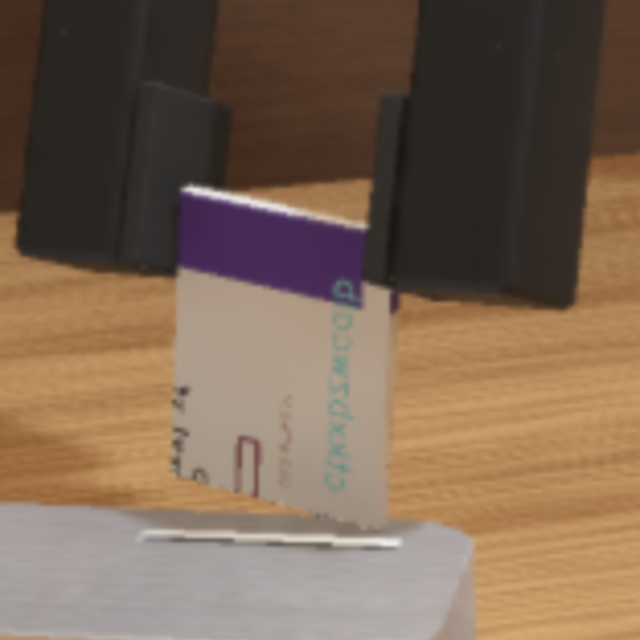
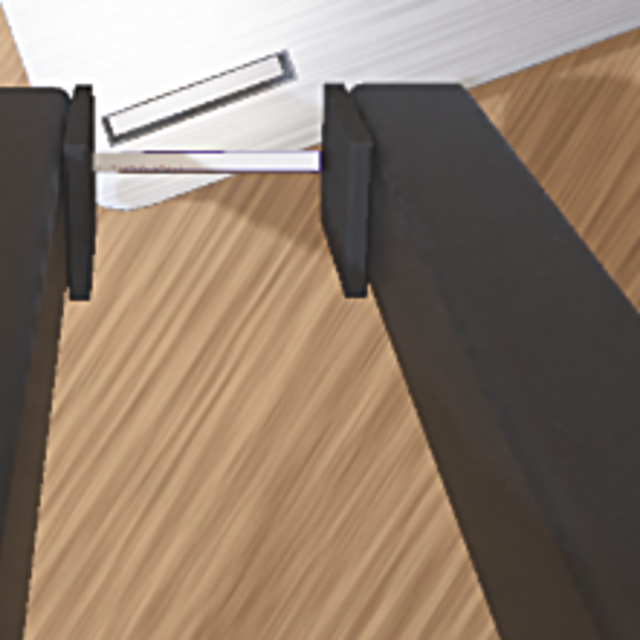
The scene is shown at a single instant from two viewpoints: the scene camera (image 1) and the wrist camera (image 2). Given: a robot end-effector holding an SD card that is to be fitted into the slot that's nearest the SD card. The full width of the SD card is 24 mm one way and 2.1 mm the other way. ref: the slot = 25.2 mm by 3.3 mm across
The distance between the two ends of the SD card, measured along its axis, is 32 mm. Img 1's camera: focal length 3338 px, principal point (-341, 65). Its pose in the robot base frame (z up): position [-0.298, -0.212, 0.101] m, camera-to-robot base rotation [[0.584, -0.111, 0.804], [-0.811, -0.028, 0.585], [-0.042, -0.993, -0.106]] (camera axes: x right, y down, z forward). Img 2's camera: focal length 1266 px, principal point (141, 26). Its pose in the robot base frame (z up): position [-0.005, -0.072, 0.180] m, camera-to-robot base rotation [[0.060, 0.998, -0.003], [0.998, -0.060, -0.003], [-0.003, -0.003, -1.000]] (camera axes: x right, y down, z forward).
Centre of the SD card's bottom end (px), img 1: (277, 500)
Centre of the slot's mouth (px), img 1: (267, 539)
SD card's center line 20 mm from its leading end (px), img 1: (284, 320)
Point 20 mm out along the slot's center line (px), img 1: (263, 346)
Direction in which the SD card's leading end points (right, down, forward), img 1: [0.01, 0.96, 0.28]
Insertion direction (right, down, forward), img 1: [0.04, 0.99, 0.11]
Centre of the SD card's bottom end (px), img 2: (227, 165)
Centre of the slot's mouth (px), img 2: (198, 98)
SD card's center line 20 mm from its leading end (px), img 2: (214, 163)
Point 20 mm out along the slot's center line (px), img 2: (206, 107)
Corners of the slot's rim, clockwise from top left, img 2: (103, 119), (285, 53), (293, 77), (112, 143)
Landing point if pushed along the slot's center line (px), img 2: (226, 164)
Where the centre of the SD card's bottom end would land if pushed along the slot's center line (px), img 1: (277, 517)
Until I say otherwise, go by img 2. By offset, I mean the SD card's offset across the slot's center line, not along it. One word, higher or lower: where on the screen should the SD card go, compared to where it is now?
higher
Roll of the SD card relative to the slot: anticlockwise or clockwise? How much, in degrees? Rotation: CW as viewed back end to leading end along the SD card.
20° clockwise
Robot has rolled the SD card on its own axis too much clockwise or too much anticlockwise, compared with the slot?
clockwise
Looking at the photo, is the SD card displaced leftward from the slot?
No
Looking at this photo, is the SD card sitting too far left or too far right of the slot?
It's sitting too far right.
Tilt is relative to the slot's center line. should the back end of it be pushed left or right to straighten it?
right
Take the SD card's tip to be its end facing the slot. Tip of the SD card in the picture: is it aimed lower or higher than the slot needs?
lower
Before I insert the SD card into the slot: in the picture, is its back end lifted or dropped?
Lifted
